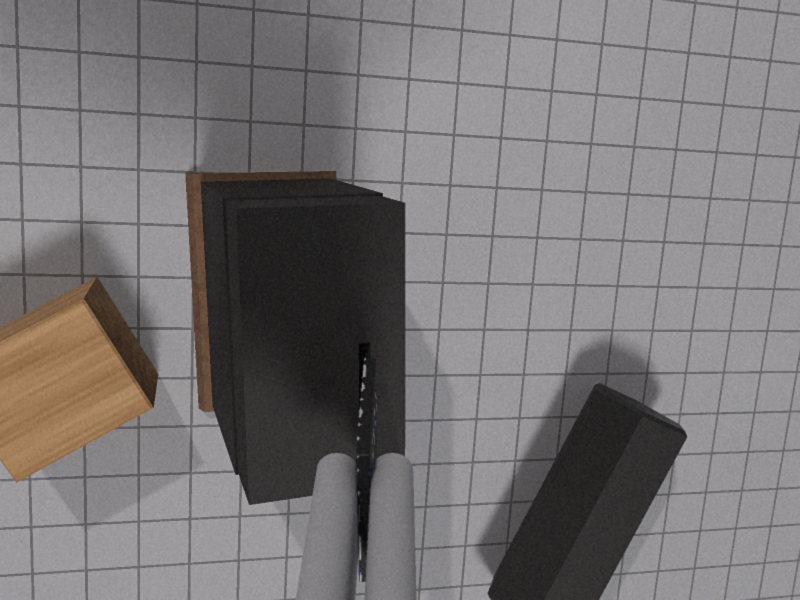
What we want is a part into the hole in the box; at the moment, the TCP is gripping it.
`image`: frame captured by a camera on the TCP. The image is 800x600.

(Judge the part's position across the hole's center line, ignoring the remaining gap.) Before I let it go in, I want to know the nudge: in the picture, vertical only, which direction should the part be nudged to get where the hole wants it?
Up
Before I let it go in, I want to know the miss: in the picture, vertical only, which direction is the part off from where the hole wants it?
Down
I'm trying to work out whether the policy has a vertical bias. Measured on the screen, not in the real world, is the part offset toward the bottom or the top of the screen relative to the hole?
Bottom
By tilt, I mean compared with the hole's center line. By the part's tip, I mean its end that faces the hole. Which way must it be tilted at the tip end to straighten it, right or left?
left
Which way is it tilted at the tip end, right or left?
right
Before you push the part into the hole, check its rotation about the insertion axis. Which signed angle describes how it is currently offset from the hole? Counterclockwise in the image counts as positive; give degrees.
+2°
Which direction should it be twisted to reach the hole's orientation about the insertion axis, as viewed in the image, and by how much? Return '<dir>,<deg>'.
clockwise,2
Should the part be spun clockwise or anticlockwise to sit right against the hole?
clockwise
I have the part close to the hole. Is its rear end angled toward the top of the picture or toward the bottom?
Bottom
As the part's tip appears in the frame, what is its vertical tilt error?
Tip tilted up
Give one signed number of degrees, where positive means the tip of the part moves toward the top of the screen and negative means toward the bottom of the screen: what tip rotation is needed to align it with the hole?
-10
